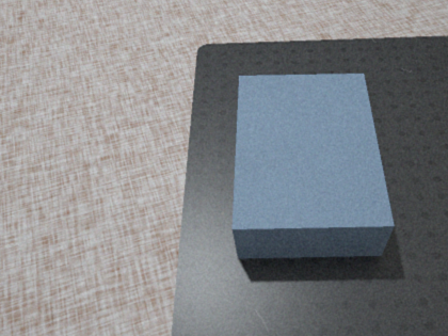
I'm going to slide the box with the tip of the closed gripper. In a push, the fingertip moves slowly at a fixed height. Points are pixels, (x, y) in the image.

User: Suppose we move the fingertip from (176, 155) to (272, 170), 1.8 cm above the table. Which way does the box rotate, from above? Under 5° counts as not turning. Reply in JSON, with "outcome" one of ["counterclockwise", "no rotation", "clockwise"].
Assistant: {"outcome": "counterclockwise"}
